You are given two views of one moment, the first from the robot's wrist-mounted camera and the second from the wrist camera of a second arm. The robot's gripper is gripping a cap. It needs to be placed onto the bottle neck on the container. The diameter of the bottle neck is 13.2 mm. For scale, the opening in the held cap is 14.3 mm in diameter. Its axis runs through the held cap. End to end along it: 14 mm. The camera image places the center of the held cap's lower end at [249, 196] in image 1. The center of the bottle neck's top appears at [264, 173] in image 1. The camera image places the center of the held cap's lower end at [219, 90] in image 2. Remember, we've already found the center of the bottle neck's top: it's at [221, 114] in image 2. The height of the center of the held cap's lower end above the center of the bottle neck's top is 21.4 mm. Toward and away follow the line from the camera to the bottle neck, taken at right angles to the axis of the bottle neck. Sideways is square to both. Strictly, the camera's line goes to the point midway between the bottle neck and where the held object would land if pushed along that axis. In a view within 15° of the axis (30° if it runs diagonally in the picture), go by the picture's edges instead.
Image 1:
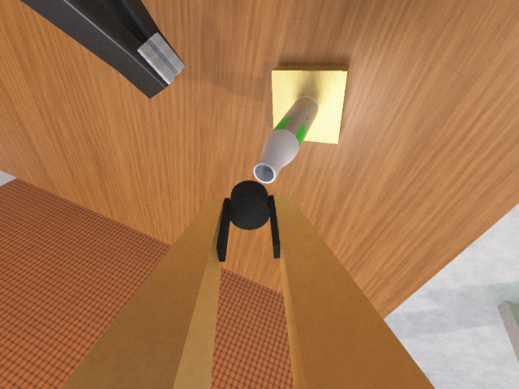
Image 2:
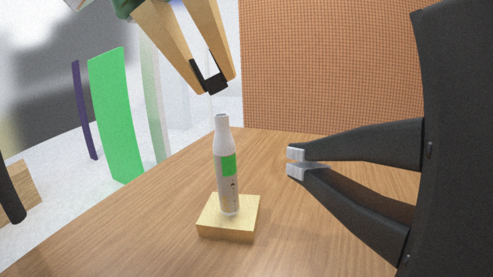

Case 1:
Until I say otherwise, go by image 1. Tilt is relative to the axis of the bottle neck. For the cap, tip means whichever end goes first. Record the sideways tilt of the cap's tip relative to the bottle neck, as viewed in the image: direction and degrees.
Left, 17°
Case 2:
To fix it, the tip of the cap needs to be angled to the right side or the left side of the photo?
It needs to be angled to the right side.
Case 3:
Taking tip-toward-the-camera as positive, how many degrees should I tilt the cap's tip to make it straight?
16 degrees
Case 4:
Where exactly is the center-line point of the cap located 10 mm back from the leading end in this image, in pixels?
[249, 208]
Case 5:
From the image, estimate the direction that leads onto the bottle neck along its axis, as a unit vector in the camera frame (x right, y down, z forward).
[0.35, -0.57, 0.74]
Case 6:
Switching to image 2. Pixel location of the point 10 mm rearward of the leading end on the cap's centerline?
[214, 80]
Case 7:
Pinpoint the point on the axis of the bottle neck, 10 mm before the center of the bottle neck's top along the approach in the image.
[220, 103]
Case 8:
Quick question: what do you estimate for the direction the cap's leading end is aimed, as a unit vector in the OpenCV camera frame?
[0.43, 0.84, 0.34]
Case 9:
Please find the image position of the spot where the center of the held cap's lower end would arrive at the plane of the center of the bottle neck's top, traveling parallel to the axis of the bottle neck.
[221, 114]
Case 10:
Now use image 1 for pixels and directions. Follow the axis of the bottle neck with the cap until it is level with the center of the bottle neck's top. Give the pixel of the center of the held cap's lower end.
[264, 173]
